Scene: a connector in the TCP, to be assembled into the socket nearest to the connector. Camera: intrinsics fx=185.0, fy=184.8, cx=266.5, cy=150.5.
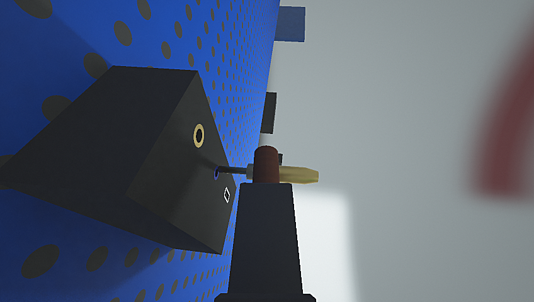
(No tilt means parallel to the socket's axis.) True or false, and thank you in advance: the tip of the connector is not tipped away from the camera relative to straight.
False
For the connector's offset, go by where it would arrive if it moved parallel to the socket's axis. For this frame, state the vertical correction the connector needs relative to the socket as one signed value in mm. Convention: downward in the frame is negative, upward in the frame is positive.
-2.4 mm
